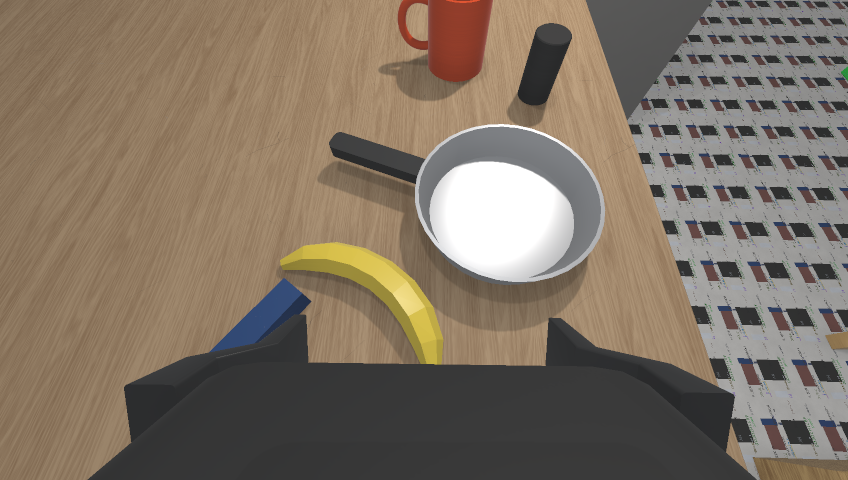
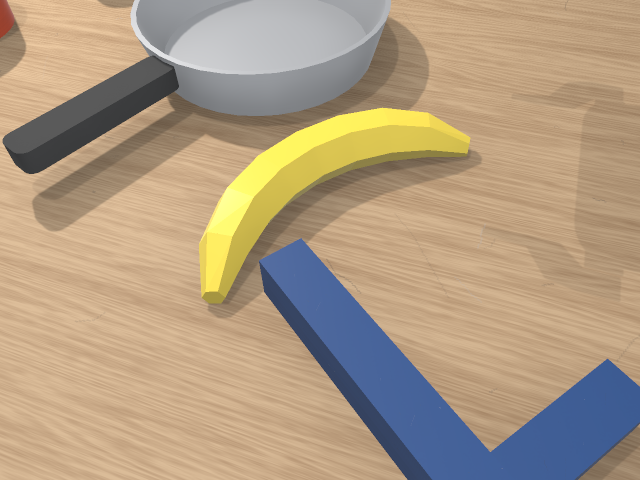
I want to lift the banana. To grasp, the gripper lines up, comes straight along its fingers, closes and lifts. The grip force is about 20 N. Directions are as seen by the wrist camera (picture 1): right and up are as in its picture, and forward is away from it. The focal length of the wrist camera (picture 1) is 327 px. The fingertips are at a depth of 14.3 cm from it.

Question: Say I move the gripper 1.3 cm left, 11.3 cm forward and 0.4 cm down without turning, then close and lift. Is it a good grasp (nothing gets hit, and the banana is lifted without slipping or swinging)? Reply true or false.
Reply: false

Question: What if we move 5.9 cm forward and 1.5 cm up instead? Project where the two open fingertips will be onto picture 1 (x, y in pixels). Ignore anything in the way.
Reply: [341, 286] and [510, 288]

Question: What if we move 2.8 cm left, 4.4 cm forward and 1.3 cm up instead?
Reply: [286, 293] and [469, 295]

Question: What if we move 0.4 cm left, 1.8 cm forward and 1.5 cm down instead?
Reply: [312, 357] and [525, 360]

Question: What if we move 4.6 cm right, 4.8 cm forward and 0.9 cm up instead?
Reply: [414, 299] and [594, 301]
